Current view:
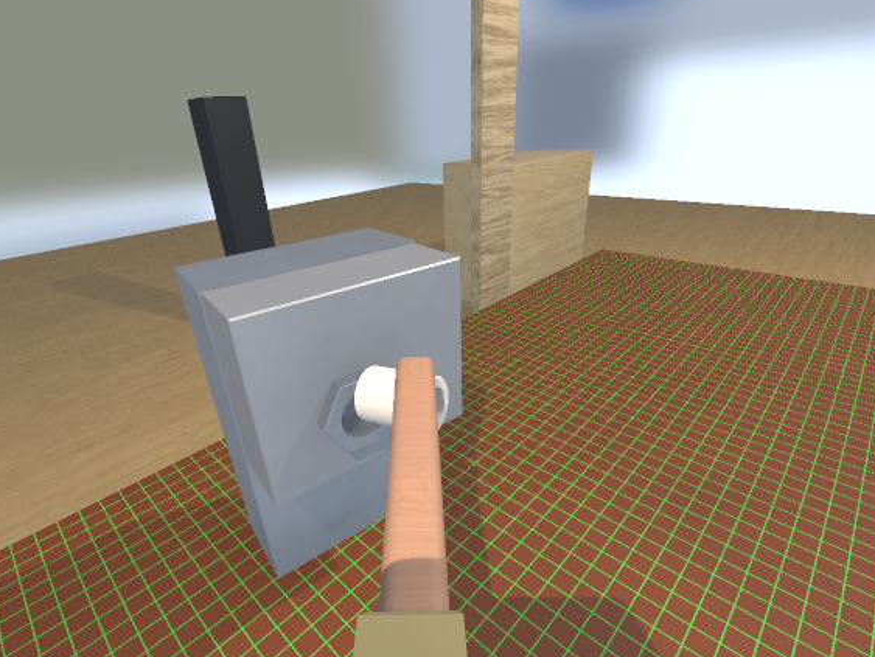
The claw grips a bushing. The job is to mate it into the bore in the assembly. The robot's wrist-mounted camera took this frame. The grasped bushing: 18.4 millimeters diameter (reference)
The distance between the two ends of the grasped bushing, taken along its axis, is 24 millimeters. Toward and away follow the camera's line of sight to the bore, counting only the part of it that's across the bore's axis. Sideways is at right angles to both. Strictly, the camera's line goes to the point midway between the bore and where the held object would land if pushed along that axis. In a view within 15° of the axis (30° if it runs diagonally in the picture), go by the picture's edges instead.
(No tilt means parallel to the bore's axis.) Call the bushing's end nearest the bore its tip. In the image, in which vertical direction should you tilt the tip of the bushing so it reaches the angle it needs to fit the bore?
Up
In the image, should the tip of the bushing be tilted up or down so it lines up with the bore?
up
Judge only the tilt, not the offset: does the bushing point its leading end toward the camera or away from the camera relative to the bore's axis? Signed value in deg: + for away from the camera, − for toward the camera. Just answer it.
-11
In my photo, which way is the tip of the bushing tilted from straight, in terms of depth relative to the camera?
Toward the camera
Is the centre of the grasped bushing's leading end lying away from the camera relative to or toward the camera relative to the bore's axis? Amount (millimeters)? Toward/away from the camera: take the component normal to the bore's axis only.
Toward, 12.0 mm
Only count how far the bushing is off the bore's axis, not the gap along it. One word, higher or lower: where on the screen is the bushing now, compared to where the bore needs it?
higher
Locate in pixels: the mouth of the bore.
(365, 413)
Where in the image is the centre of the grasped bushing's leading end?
(371, 393)
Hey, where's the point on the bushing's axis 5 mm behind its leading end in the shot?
(384, 395)
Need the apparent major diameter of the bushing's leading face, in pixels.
56 px
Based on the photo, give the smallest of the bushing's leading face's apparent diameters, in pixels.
31 px
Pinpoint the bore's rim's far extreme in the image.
(380, 425)
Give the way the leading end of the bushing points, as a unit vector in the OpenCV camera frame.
[-0.86, -0.12, 0.49]
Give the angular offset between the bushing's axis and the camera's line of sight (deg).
56°
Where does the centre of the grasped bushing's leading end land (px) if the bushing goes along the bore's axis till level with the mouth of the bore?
(357, 382)
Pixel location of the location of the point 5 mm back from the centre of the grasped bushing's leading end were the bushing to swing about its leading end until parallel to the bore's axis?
(379, 399)
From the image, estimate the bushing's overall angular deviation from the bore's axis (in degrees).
25°
